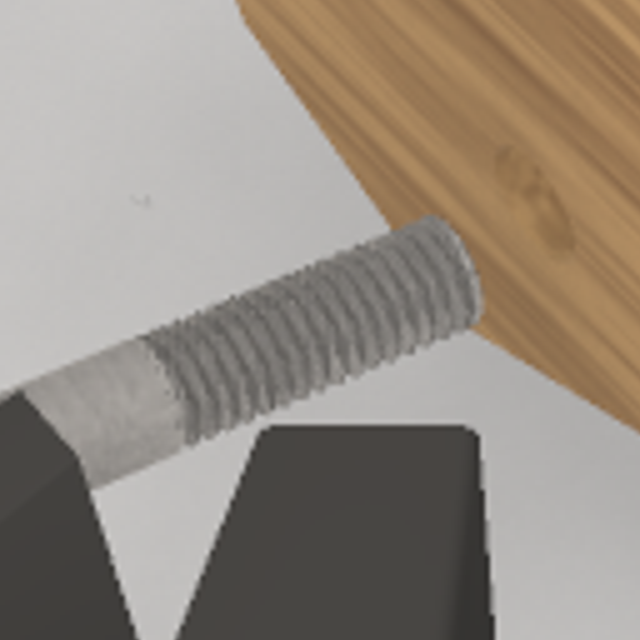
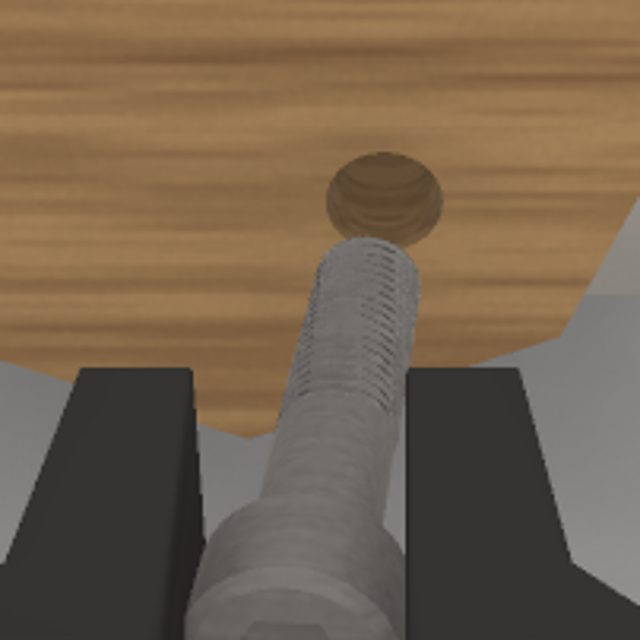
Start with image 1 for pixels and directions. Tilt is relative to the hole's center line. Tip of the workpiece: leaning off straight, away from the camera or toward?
Away

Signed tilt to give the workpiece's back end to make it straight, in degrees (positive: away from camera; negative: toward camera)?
+2°

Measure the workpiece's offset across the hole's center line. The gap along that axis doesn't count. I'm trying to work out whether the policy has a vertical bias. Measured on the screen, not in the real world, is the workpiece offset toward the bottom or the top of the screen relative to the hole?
Bottom

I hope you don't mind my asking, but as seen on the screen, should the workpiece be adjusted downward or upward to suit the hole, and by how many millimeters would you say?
Upward, 0.9 mm

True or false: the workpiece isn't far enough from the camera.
False

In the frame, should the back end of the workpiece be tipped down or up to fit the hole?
down
